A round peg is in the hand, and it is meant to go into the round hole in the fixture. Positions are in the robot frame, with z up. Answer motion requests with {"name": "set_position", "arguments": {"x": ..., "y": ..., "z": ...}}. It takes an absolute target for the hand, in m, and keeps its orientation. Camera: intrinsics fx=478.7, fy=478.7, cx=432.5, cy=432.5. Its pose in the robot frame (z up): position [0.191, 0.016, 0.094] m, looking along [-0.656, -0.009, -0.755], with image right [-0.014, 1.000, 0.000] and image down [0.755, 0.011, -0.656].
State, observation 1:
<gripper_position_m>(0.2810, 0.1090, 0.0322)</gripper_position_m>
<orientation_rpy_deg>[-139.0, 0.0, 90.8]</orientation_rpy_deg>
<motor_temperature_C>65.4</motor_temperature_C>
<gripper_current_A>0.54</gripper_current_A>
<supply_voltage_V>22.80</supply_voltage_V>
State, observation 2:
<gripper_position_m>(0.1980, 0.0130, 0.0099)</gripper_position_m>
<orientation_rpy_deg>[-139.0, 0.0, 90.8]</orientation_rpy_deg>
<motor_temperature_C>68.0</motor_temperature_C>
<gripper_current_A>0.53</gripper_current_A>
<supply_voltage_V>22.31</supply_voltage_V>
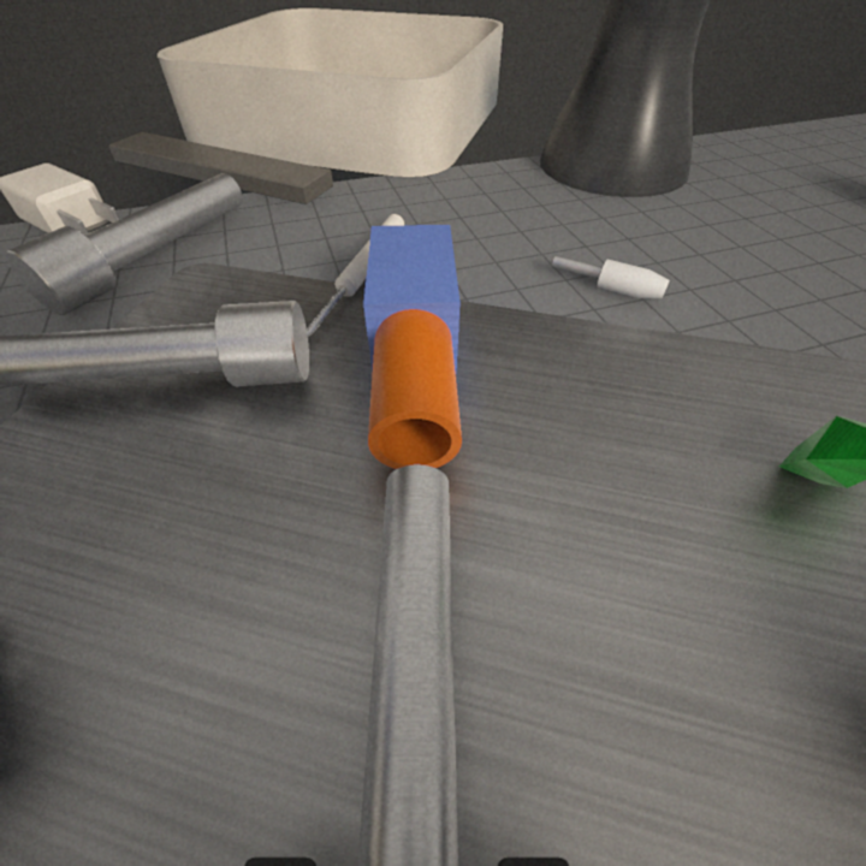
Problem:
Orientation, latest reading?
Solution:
[-139.0, 0.0, 90.8]
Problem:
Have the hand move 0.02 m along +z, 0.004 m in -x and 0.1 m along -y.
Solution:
{"name": "set_position", "arguments": {"x": 0.1940, "y": -0.0870, "z": 0.0299}}
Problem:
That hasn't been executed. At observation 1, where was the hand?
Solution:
(0.2810, 0.1090, 0.0322)
